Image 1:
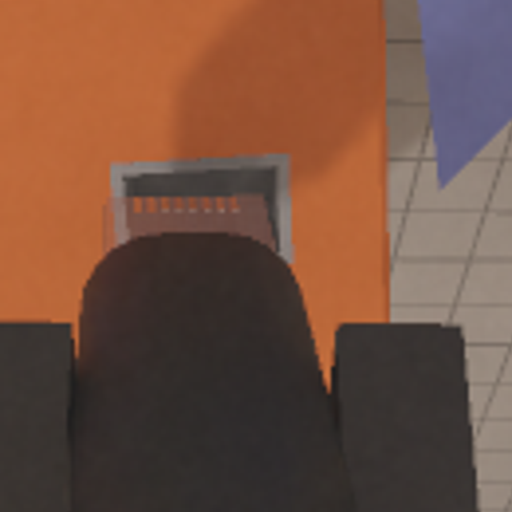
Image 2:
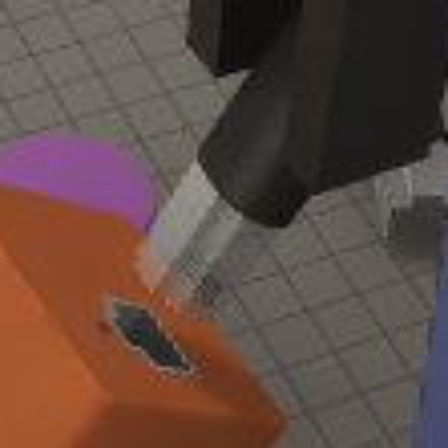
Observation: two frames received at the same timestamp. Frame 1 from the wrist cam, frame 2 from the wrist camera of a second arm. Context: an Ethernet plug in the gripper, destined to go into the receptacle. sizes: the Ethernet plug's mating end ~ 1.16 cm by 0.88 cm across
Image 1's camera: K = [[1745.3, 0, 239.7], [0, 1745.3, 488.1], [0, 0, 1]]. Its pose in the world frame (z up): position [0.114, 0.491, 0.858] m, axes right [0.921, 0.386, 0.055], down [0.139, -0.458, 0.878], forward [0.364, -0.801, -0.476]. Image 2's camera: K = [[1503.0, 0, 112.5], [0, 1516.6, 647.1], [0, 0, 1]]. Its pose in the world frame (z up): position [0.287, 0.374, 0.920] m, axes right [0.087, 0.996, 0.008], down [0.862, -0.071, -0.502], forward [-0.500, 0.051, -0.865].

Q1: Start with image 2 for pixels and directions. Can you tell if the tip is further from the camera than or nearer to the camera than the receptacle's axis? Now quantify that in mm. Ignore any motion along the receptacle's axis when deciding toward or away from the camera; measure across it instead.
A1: Further, 1 mm
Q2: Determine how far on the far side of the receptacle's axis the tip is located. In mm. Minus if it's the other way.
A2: +1
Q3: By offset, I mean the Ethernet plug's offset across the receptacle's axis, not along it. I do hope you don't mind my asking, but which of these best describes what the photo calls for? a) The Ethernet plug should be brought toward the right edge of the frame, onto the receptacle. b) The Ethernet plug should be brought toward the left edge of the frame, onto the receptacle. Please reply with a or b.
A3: a
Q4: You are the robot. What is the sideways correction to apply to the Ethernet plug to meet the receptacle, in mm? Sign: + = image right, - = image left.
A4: +1 mm
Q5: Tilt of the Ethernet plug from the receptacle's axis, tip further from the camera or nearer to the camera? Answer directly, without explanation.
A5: Further
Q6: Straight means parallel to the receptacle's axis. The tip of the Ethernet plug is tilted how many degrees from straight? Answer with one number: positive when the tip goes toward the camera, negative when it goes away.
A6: -3°
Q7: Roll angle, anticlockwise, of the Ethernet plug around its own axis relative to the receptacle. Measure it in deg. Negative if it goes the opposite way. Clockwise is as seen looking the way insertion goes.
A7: -4
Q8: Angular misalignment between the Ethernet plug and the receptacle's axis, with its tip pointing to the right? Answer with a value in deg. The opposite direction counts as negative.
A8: +1
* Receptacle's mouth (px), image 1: (202, 214)
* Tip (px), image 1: (184, 238)
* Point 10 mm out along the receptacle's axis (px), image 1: (203, 250)
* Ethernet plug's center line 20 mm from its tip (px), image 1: (194, 339)
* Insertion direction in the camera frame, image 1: [-0.03, -0.41, 0.91]
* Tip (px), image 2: (174, 287)
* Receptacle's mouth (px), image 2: (149, 336)
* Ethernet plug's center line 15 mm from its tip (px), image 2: (241, 190)
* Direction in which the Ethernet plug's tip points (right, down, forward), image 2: [-0.51, 0.63, 0.58]
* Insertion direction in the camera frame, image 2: [-0.54, 0.65, 0.53]
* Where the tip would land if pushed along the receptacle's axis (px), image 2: (144, 328)
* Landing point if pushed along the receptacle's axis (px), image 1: (184, 214)
